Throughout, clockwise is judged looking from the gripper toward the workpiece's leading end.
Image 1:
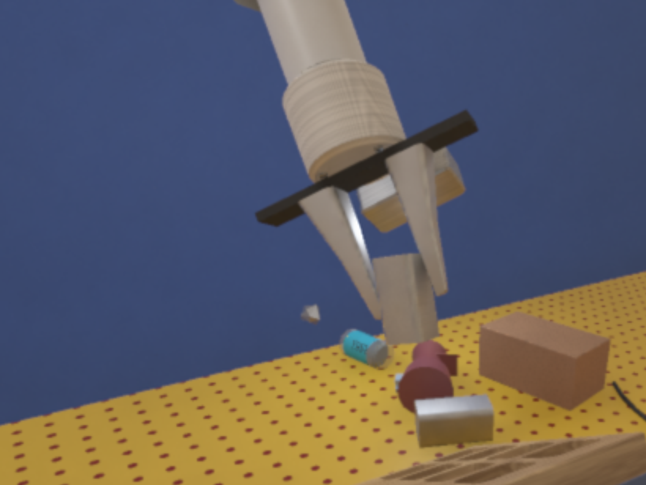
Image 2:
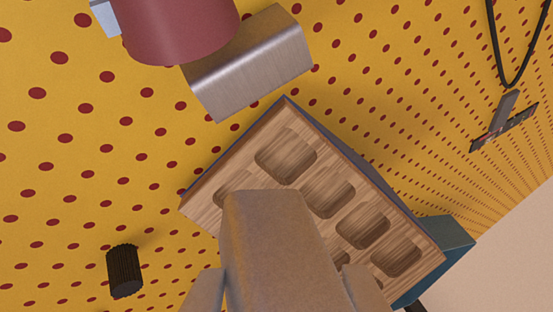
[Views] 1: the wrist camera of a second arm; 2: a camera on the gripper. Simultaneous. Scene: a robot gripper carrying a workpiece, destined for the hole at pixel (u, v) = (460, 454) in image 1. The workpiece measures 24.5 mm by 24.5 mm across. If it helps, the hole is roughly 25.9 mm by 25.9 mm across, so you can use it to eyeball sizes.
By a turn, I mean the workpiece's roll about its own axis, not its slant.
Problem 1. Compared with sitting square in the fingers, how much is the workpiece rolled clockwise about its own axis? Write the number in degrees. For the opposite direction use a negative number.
12

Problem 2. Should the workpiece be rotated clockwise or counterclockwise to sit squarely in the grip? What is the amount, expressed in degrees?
12° counterclockwise
